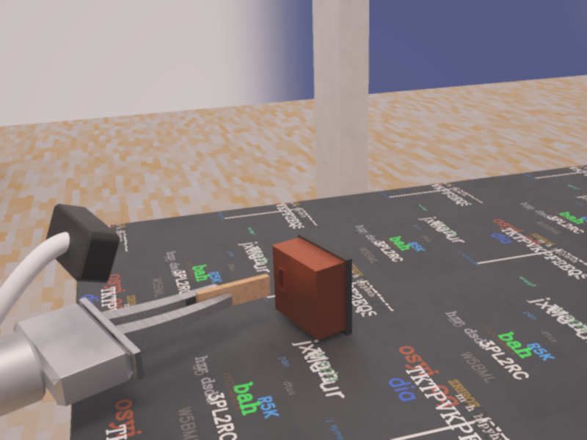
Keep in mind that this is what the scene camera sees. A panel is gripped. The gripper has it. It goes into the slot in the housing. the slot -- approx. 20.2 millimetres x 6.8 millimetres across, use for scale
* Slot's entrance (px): (281, 280)
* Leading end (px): (268, 284)
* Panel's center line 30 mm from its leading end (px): (237, 292)
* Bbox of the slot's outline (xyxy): [278, 268, 283, 291]
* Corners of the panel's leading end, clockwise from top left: (266, 273), (269, 276), (270, 295), (267, 292)
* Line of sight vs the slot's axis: 62°
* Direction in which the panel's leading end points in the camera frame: [0.88, -0.19, 0.43]
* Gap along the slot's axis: 11.5 mm
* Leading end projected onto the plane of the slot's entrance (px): (279, 281)
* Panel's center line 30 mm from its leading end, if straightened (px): (239, 294)
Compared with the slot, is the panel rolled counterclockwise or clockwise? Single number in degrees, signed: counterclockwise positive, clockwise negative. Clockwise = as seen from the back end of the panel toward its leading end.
-2
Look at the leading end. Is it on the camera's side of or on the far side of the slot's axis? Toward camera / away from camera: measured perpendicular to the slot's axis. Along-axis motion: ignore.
Far side
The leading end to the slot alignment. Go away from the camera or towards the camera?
Towards
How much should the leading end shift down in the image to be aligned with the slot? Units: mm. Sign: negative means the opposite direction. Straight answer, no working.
-0.3
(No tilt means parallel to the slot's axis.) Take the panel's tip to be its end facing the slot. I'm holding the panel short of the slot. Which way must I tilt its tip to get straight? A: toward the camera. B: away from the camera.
B
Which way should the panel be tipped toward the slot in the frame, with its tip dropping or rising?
rising
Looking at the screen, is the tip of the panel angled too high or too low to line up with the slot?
Too low
